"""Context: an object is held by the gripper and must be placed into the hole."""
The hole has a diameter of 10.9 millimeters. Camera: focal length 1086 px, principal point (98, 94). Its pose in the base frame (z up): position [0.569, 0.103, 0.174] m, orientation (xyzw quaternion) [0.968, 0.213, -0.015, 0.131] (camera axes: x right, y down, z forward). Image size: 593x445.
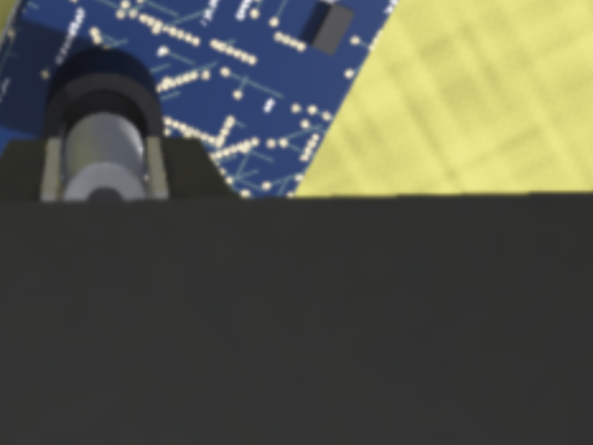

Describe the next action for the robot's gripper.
It's lined up and straight, so guide it straight in.

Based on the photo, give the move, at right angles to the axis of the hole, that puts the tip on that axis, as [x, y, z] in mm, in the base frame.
[0.2, -0.4, 0.0]

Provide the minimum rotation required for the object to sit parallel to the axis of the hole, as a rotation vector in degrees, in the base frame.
[0, 0, 0]

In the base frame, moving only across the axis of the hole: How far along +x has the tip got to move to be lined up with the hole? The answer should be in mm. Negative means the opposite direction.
0.2

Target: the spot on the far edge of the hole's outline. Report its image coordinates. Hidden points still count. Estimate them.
(104, 170)

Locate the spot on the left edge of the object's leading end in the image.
(65, 150)

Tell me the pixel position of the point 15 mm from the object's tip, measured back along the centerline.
(104, 192)

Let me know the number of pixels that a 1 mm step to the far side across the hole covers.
7.1

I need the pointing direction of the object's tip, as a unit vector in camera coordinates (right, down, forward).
[0.00, -0.28, 0.96]

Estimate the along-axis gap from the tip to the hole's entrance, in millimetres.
8.1 mm

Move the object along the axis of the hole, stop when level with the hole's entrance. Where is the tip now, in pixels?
(103, 129)

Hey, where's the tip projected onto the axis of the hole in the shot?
(103, 152)

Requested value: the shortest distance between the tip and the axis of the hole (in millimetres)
0.4 mm
